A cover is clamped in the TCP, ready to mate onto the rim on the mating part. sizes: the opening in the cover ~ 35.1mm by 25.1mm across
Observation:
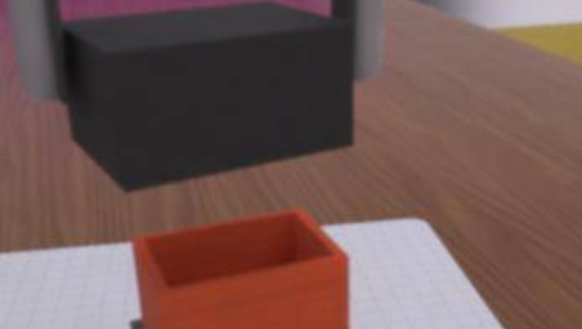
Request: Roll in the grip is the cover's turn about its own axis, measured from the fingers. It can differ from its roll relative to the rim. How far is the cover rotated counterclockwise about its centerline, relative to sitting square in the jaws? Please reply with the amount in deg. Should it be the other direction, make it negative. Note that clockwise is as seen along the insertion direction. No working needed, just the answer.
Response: 16
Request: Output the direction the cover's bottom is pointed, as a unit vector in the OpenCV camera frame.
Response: [0.01, 0.91, 0.41]
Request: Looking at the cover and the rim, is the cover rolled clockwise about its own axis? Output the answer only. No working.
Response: no
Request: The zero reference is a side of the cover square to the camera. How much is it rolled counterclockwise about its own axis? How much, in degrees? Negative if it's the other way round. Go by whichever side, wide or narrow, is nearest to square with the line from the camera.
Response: 22
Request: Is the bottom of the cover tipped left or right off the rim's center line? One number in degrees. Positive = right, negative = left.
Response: 0
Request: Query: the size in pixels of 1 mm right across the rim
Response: 5.5
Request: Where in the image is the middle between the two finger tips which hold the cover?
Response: (208, 83)
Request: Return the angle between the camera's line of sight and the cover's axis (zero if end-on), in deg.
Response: 72 deg
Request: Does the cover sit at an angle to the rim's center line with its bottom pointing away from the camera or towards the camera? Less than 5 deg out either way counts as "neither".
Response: neither
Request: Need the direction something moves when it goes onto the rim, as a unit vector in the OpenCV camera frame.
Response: [0.01, 0.91, 0.41]
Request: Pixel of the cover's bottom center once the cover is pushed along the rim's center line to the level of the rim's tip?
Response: (219, 249)
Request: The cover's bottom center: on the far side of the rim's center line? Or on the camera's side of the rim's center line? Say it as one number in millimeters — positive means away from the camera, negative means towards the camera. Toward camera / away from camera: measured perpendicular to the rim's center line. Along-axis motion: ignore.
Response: -0.4
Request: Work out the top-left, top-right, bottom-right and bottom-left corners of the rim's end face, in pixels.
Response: (130, 237), (301, 208), (349, 256), (156, 295)
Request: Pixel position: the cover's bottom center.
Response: (210, 143)
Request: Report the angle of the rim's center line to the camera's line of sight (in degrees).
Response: 65 deg
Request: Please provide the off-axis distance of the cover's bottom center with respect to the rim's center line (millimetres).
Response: 3.3 mm
